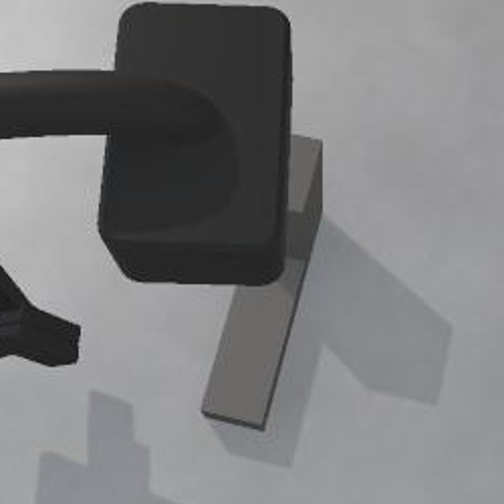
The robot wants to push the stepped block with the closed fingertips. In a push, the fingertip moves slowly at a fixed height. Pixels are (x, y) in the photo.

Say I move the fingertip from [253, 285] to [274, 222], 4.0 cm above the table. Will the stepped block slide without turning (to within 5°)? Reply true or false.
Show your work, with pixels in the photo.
In the photo, it goes mostly up.
The center of mass is at [272, 256]. Projected to the push's height, it's at [270, 238].
The push's line passes through the center of mass.
Pushing up, through the center of mass, slides it with almost no turn.
Answer: true
